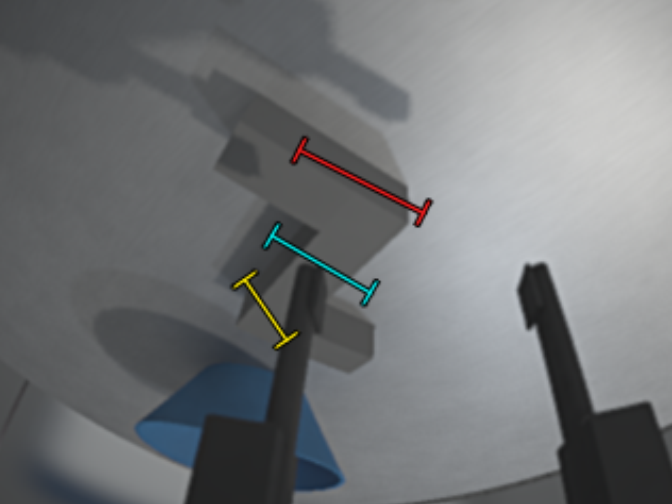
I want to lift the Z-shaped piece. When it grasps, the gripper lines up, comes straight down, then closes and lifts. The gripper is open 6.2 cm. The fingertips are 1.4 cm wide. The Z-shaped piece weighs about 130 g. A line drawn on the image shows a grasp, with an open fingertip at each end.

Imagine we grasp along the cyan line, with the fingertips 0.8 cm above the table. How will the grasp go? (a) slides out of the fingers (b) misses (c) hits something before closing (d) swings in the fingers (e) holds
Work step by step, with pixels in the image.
Open fingertips: (271, 235) and (370, 292)
Way in: clear.
The fingers overlap it by 1.7 cm from their tips.
Width at the pads: 2.6 cm
Once gripped, the pads press on it head-on.
Weight: about 130 g
Center of mass: (310, 267), 0.0 cm horizontally from the middle of where it's gripped
The pads can hold that.
Answer: e
